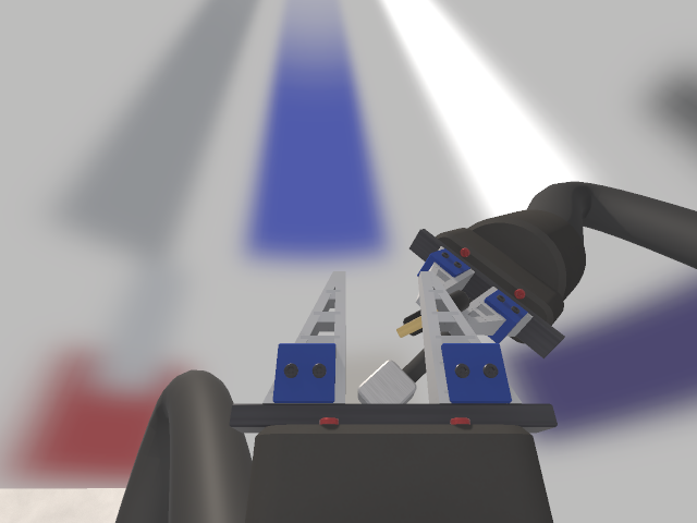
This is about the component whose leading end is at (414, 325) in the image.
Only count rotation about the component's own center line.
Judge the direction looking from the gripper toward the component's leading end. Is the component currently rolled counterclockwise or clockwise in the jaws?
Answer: counterclockwise
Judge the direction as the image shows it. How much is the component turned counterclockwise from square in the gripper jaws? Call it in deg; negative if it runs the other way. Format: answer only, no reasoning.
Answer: -23
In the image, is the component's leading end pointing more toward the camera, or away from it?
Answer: toward
